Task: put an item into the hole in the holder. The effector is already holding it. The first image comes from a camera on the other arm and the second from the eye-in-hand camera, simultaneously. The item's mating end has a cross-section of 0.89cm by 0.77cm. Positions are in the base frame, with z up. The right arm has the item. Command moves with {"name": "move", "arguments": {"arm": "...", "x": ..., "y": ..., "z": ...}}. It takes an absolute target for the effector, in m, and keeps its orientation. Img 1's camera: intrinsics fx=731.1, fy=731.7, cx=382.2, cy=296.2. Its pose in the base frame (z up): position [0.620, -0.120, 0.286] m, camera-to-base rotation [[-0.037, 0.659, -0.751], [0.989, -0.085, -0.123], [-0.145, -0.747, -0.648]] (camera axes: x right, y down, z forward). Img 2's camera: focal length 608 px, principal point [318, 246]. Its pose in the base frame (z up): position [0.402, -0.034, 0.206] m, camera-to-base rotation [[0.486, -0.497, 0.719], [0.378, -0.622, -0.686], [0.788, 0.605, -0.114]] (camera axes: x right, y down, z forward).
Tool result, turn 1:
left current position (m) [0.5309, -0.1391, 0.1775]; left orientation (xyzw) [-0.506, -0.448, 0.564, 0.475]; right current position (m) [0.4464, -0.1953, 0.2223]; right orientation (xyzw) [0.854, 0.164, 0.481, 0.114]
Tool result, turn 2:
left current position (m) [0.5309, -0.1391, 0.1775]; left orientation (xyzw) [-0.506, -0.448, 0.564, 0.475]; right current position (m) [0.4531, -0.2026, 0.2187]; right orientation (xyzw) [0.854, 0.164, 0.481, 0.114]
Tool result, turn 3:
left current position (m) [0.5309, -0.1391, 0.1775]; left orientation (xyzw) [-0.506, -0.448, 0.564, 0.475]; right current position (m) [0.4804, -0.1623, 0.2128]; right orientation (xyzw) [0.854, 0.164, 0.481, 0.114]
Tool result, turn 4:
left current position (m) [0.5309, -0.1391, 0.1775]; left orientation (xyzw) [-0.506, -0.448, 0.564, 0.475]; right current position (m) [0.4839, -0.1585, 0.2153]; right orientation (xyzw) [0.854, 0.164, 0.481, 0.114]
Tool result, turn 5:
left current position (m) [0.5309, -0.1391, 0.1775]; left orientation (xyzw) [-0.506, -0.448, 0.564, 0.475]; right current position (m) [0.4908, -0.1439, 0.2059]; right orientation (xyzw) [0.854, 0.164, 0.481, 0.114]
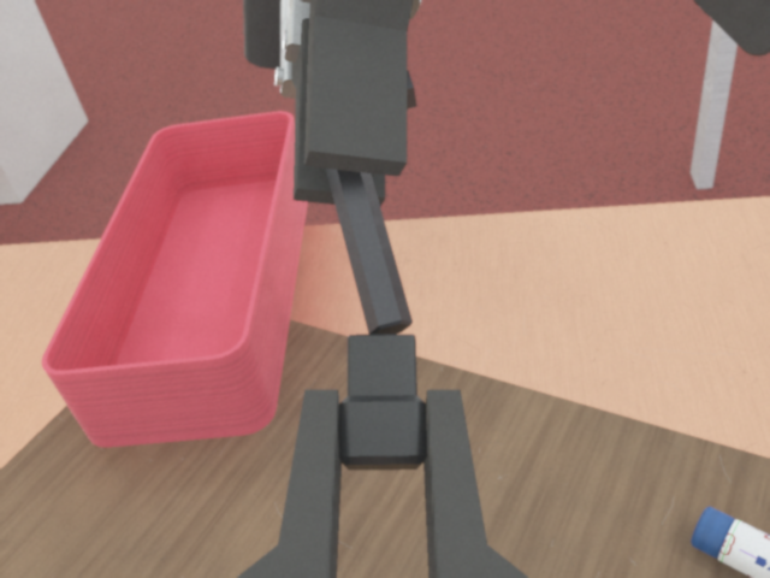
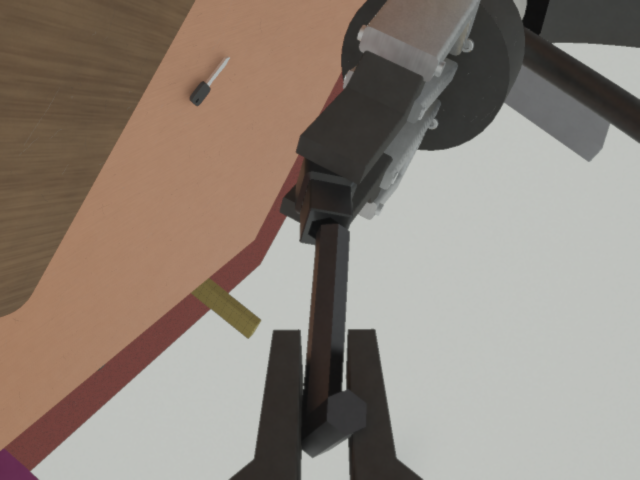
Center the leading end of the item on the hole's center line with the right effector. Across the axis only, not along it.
{"name": "move", "arguments": {"arm": "right", "x": 0.4901, "y": -0.1461, "z": 0.2049}}
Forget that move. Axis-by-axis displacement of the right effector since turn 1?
[0.0444, 0.0514, -0.0164]
